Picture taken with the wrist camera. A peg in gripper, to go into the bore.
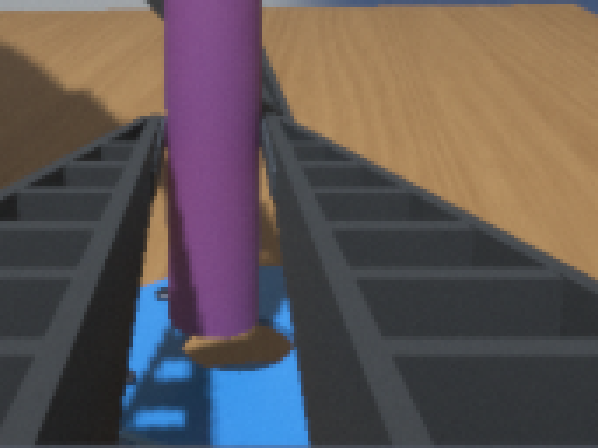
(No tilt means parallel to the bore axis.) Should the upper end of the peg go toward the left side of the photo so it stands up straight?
Yes
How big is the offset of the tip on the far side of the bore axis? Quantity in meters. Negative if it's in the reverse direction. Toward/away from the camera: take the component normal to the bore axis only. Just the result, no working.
-0.003
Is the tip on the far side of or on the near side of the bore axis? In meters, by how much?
0.003 m to the near side
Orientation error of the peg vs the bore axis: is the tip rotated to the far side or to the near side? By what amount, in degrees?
1 deg to the far side
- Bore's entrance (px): (238, 341)
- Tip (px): (213, 315)
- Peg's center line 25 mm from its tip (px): (213, 189)
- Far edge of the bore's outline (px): (237, 314)
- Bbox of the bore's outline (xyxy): [183, 314, 294, 371]
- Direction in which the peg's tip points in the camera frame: [0.00, 0.97, 0.24]
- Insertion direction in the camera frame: [0.03, 0.97, 0.23]
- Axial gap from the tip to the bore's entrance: 0.007 m
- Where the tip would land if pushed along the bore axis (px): (214, 349)
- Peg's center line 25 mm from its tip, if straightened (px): (209, 188)
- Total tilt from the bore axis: 2 deg
